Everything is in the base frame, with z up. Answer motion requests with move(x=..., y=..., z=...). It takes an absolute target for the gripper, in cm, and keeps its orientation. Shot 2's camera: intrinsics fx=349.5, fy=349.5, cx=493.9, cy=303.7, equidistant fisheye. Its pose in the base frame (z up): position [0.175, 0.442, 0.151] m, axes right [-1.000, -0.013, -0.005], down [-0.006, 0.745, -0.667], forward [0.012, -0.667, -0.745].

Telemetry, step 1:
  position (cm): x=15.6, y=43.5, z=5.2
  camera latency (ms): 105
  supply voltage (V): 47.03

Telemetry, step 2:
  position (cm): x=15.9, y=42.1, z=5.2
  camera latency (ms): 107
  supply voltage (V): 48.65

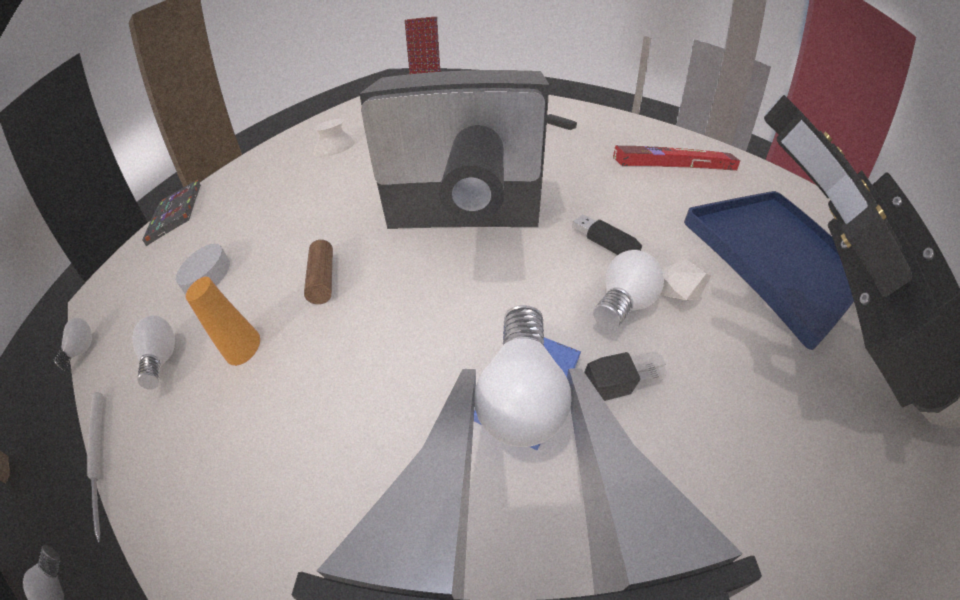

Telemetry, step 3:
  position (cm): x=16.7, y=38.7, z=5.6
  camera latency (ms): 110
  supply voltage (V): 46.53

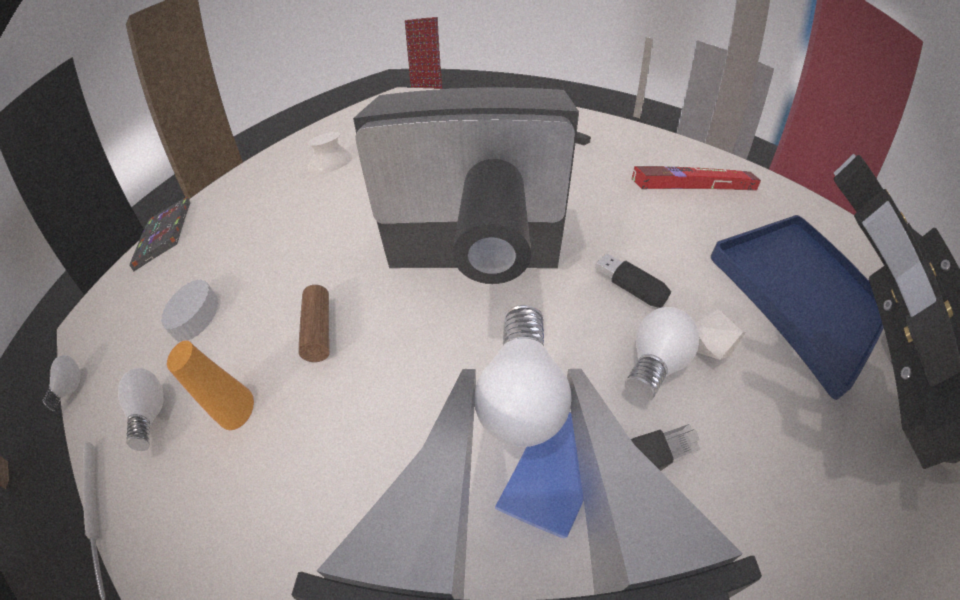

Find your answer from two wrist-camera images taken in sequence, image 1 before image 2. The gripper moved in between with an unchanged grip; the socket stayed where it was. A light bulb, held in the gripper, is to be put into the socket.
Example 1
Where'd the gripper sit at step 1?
x=15.6, y=43.5, z=5.2

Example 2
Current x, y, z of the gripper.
x=16.7, y=38.7, z=5.6
